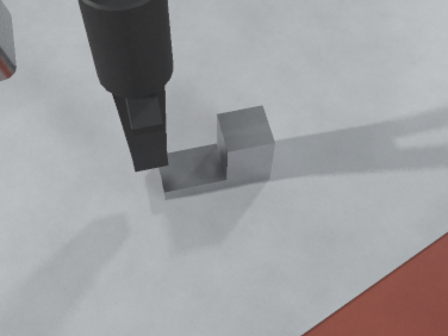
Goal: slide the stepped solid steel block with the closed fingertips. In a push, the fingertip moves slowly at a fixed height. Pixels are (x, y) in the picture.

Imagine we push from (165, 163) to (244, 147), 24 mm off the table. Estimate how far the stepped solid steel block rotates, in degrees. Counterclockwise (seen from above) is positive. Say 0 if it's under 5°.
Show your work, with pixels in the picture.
In the picture, it goes mostly right.
The center of mass is at (230, 153).
The push's line passes through the center of mass.
Pushing right, through the center of mass, slides it with almost no turn.
Answer: 0
